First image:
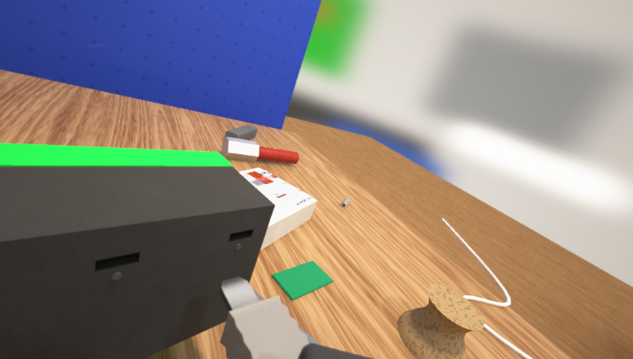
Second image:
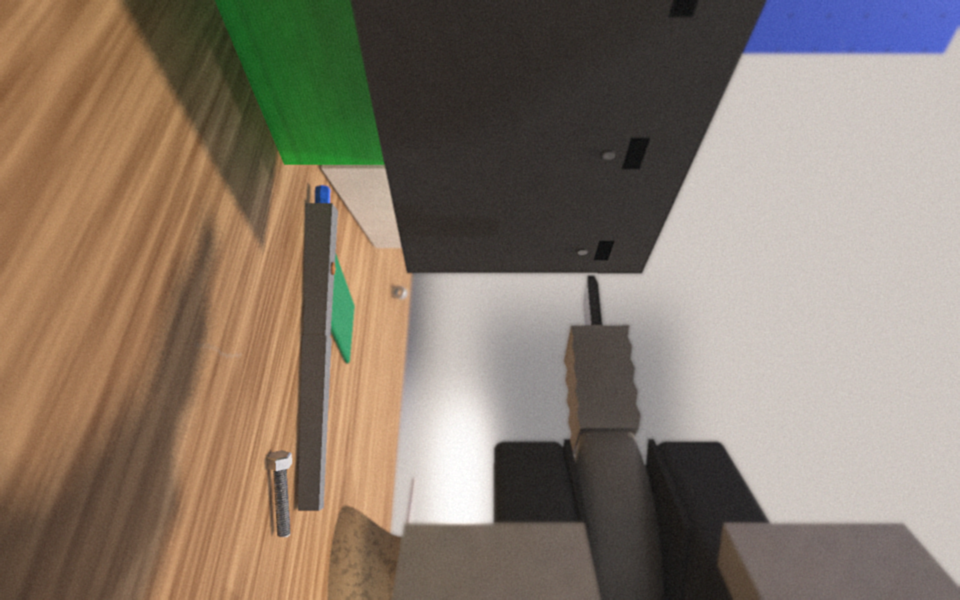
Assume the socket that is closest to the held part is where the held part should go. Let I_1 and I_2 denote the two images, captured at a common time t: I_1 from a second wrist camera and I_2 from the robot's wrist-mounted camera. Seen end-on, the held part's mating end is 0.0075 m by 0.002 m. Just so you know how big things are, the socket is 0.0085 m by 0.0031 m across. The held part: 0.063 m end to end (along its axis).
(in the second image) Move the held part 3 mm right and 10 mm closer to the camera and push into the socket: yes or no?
No. That move goes the wrong way. Tilt the held part's back end 6.3° farther from the camera, pivoting on its tip. Shift the held part 3 mm right and 10 mm farther from the camera. Then push it straight in.
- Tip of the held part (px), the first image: (230, 280)
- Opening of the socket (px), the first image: (241, 235)
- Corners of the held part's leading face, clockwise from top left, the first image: (222, 280), (239, 276), (238, 280), (221, 284)
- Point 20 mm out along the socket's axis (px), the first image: (278, 277)
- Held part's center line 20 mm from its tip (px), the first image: (264, 342)
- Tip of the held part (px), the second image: (589, 282)
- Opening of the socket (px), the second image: (603, 250)
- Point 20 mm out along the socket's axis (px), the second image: (611, 342)
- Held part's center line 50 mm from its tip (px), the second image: (615, 563)
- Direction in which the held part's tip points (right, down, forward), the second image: [0.00, -0.86, 0.52]
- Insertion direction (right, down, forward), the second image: [0.00, -0.91, 0.42]
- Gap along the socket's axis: 12 mm
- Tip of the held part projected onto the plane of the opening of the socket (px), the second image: (585, 228)
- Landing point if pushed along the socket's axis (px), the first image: (211, 254)
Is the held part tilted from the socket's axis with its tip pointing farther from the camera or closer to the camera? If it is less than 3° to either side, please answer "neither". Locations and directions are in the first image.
Farther
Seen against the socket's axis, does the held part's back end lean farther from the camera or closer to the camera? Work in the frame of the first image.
Closer
